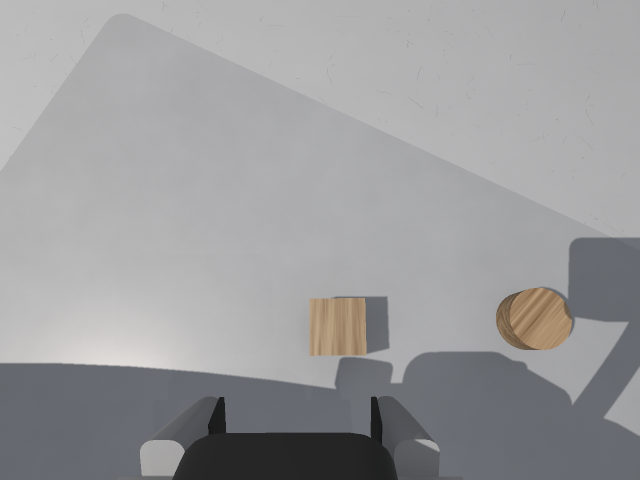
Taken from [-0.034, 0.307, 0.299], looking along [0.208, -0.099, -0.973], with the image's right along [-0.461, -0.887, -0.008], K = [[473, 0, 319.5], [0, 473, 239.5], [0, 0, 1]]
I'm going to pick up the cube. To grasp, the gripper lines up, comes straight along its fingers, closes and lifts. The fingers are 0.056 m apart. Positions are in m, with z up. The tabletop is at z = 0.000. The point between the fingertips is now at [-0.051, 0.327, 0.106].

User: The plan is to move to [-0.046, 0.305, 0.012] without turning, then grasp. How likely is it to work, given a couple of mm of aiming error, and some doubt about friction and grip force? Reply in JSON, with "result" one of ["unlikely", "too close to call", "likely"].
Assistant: {"result": "unlikely"}
